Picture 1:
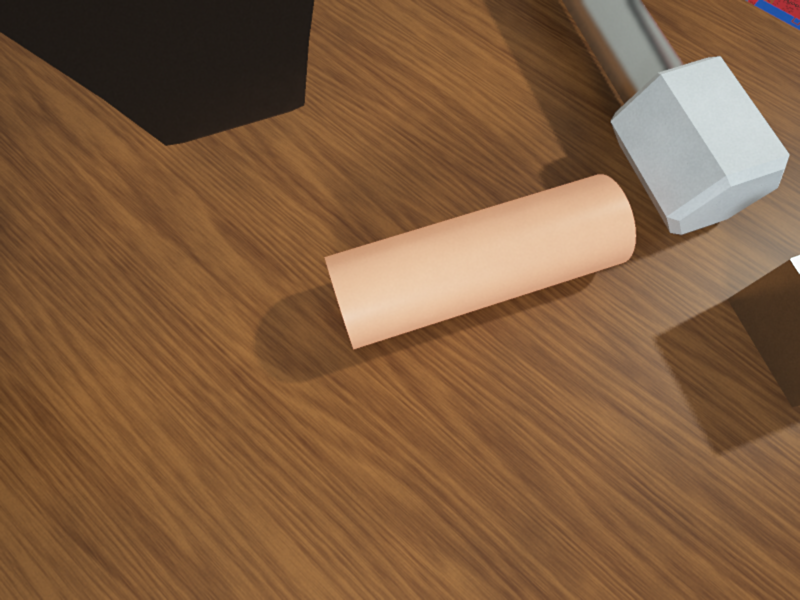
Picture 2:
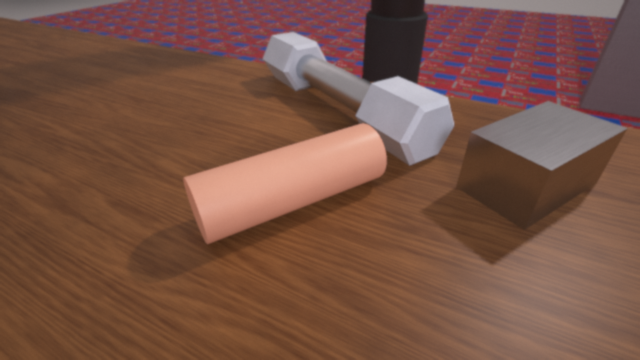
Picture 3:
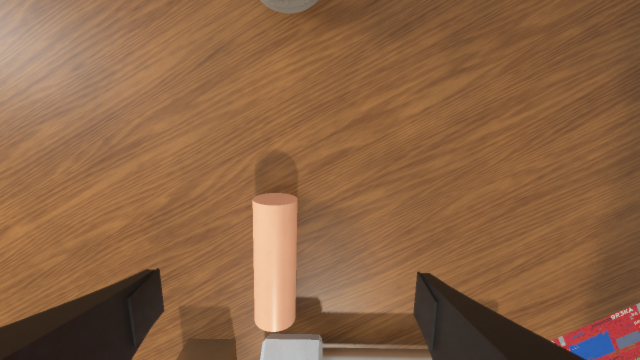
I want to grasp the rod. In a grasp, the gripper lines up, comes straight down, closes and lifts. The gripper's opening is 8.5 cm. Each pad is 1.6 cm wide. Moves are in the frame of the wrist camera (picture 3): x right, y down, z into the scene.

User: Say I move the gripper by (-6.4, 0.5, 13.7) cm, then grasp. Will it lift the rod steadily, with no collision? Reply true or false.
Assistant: false
